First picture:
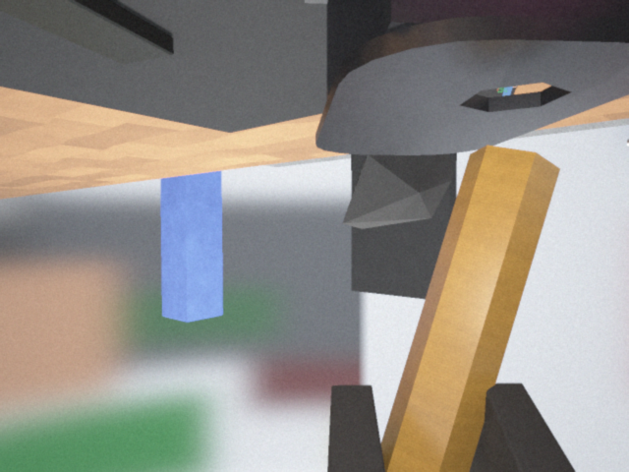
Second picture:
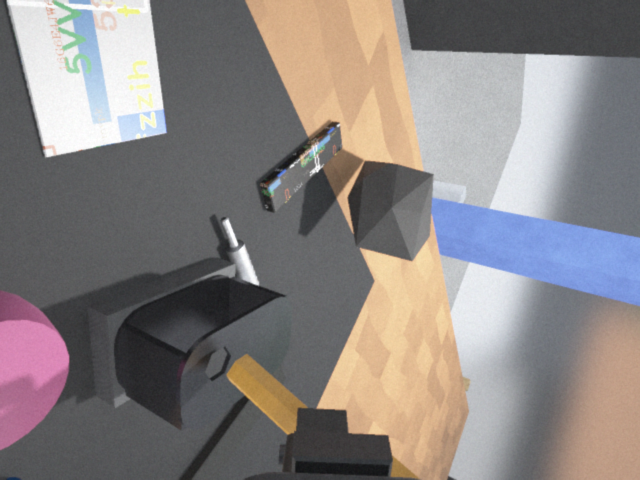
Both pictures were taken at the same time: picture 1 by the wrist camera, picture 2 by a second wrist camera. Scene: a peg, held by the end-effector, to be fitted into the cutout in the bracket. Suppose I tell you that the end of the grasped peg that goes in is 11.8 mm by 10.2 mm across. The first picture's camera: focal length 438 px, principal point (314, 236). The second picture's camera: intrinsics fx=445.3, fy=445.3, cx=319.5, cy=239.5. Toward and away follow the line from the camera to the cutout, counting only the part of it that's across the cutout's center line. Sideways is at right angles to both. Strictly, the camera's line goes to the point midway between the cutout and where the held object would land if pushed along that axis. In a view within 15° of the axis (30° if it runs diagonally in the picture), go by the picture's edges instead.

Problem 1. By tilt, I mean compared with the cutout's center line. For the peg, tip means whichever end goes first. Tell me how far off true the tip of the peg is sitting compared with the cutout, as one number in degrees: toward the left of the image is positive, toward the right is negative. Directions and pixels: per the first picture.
-15°
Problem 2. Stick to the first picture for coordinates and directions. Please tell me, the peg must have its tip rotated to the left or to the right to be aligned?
To the left.
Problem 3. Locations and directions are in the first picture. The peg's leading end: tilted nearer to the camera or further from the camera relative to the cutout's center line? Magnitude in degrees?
Further, 10°
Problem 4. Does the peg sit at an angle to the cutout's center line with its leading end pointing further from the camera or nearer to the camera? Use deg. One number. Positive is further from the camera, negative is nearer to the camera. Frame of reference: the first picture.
+10
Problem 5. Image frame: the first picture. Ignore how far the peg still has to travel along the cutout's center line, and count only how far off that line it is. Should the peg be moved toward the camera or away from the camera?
toward the camera
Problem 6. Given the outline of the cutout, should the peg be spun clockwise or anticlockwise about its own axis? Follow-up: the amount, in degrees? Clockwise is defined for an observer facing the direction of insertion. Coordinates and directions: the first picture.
Clockwise, 2°
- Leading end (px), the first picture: (513, 161)
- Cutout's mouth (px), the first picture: (512, 99)
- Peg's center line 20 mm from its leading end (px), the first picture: (470, 299)
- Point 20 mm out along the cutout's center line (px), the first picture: (511, 248)
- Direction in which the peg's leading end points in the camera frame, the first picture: [0.30, -0.95, 0.03]
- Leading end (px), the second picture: (238, 367)
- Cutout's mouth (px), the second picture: (218, 363)
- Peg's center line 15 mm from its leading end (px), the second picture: (267, 393)
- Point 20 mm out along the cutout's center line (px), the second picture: (260, 384)
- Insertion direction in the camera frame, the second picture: [-0.85, -0.23, 0.48]
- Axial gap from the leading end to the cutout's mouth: 8 mm
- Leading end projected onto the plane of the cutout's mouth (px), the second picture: (222, 359)
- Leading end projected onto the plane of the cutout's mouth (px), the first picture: (513, 103)
